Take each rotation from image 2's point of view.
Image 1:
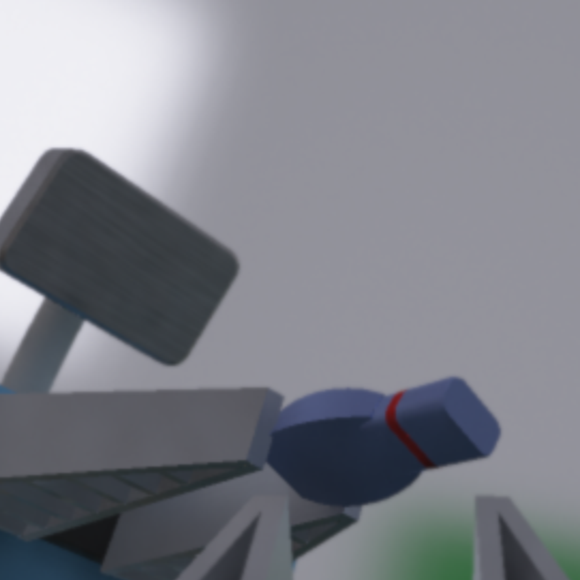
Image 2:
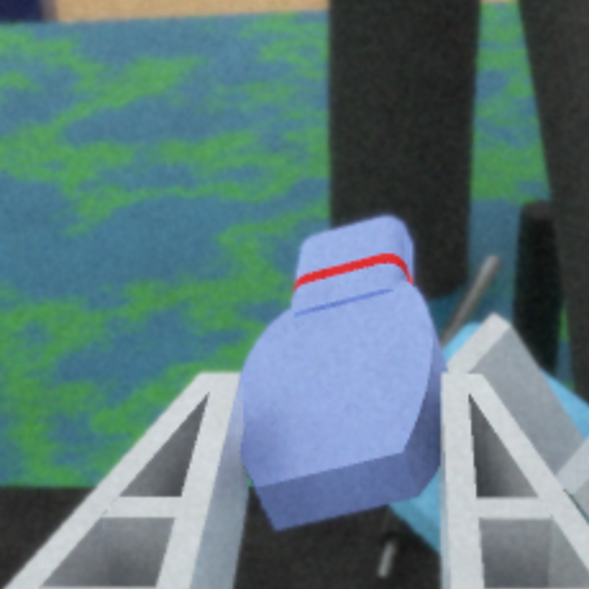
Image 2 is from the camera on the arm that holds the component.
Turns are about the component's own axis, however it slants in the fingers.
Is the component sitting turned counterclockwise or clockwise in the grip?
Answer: Counterclockwise

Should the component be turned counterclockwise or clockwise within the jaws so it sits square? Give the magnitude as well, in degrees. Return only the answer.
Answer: Clockwise, 17°

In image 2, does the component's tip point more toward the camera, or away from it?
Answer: Away
